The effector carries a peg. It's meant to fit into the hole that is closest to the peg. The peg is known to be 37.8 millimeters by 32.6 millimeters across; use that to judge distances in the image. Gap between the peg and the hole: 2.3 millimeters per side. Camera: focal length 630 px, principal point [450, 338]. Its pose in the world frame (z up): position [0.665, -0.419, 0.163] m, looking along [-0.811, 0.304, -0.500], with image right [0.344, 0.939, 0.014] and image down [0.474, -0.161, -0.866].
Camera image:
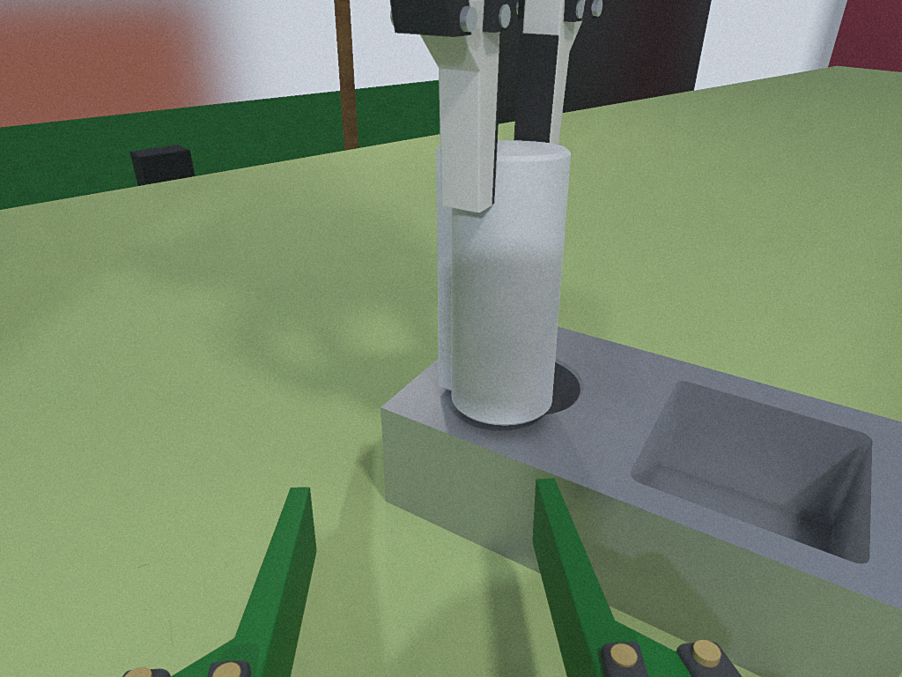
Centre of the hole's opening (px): [526, 381]
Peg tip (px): [501, 400]
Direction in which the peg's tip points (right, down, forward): [0.00, 0.91, 0.42]
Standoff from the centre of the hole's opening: 2 mm
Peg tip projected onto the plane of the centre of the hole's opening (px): [501, 404]
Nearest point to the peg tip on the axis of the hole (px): [526, 377]
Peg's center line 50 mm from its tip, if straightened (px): [510, 257]
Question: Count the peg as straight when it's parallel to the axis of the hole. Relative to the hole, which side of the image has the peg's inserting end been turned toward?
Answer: Right
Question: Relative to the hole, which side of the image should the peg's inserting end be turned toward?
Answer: Left
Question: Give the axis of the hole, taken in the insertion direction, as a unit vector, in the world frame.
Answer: [0.00, 0.00, -1.00]
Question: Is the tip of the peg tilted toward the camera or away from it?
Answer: toward
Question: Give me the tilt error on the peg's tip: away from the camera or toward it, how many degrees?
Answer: Toward the camera, 5°
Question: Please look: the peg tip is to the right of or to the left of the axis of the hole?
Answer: Left
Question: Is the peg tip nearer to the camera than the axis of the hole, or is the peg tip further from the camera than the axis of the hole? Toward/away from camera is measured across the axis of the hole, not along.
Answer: Nearer
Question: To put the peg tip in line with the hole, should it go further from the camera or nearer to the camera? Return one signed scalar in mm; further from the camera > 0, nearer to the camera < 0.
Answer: +15
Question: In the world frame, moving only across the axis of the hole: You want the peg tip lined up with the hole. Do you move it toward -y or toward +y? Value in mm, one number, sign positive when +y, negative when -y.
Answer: +14
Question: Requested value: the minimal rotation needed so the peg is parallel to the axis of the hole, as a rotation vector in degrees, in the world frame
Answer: [1, 5, 0]
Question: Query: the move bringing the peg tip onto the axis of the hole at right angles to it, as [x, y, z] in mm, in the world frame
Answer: [-9.5, 13.9, 0.0]
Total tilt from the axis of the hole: 5°
